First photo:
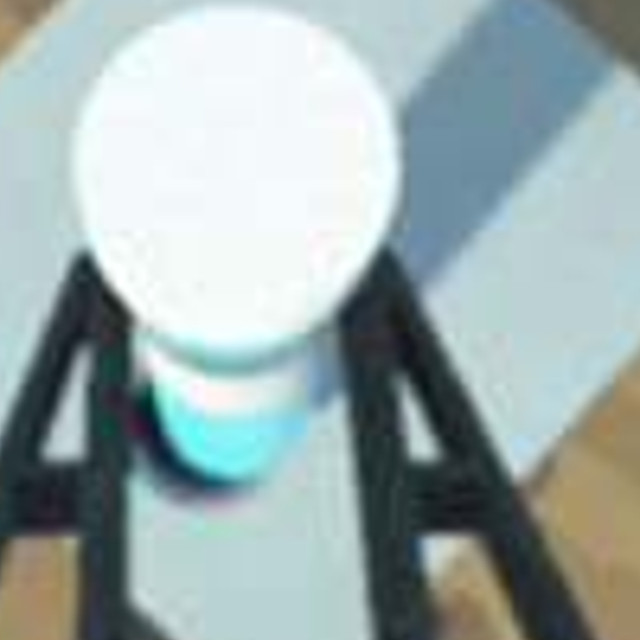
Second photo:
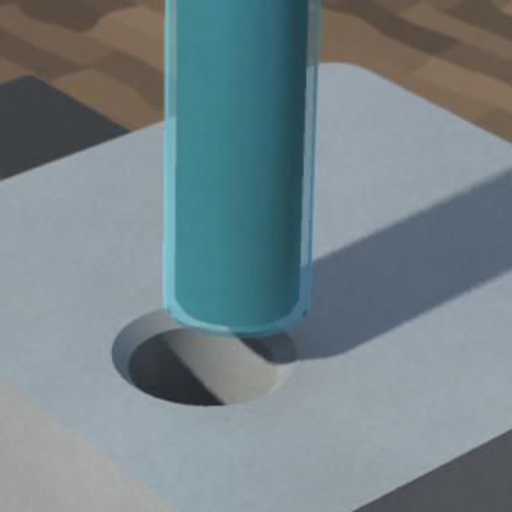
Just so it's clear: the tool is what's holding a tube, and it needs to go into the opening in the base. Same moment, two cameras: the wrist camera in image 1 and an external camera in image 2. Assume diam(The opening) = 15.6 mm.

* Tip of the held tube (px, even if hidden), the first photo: (235, 404)
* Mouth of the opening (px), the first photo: (205, 419)
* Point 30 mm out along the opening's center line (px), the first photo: (213, 434)
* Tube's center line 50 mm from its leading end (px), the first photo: (235, 333)
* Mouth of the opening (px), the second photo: (204, 353)
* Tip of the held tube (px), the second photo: (236, 311)
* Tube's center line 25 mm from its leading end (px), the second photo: (241, 76)
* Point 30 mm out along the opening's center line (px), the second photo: (212, 91)
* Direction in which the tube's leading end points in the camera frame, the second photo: [-0.01, 0.92, 0.40]
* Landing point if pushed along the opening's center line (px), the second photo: (235, 346)
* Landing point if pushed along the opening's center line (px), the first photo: (233, 403)
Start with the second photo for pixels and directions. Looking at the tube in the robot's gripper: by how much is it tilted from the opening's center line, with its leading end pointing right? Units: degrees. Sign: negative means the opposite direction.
1
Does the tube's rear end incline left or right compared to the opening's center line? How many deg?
Left, 1°
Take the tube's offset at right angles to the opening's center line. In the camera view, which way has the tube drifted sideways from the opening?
To the right
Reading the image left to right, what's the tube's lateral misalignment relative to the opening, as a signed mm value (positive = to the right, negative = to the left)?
+3 mm
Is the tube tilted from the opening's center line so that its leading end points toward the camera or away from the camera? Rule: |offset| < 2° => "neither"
Toward
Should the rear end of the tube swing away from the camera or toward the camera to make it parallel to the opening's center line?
Toward
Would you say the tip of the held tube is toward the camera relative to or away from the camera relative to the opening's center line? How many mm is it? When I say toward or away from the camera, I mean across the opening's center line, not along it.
Away, 1 mm
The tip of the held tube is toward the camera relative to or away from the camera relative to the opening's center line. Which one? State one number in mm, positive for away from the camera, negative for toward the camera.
1
